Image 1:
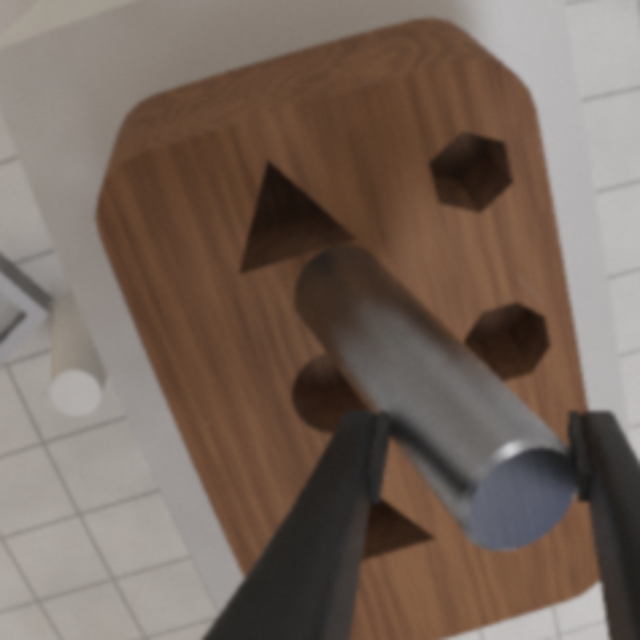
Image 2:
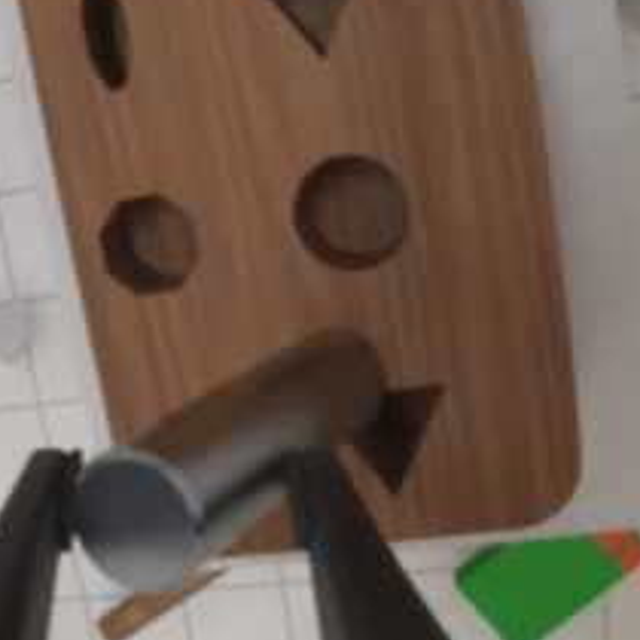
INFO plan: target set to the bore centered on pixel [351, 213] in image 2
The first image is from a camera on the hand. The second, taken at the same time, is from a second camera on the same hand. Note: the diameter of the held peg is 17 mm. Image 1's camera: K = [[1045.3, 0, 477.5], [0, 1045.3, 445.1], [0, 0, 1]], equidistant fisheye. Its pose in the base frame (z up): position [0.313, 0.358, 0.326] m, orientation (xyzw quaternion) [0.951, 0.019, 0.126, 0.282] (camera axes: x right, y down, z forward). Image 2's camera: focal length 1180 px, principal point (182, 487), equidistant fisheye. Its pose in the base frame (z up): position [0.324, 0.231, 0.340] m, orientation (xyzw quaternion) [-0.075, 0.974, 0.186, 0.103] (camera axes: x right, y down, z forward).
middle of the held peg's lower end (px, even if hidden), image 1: (338, 288)
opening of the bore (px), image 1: (340, 392)
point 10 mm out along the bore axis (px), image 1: (346, 419)
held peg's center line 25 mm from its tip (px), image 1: (391, 349)
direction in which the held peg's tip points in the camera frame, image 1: [-0.44, -0.50, 0.74]
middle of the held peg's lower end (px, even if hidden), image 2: (338, 377)
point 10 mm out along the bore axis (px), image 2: (345, 221)
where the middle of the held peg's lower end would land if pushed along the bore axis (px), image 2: (342, 366)
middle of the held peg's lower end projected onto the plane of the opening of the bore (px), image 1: (333, 272)
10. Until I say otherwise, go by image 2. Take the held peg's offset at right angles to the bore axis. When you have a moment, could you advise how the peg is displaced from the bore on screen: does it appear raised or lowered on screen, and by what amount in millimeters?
Lowered, 25.5 mm
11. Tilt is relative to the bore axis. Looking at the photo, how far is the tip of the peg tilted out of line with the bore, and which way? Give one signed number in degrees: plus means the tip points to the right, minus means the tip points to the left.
13.0°
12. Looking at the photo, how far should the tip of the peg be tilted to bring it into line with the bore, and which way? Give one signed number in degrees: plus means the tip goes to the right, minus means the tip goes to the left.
-13.0°
